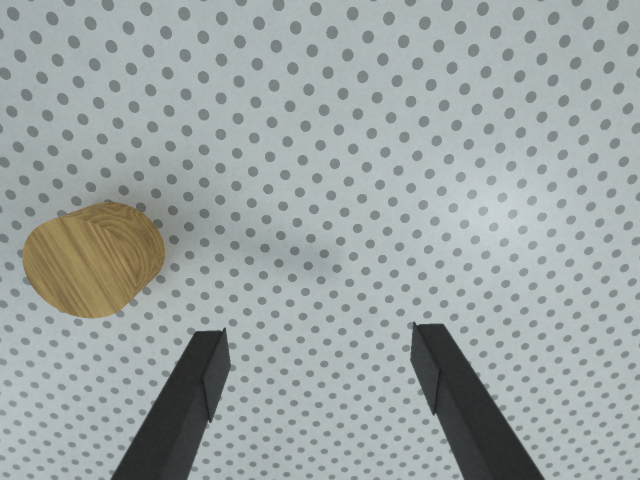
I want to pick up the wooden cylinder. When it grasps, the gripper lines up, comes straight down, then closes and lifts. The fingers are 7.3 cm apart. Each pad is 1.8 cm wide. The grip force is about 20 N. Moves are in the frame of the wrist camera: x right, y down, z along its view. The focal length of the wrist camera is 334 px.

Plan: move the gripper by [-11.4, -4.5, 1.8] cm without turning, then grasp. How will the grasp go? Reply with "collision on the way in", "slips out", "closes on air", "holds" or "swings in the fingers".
holds

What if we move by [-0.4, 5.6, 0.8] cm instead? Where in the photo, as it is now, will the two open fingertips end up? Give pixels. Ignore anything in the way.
[224, 473] and [397, 467]
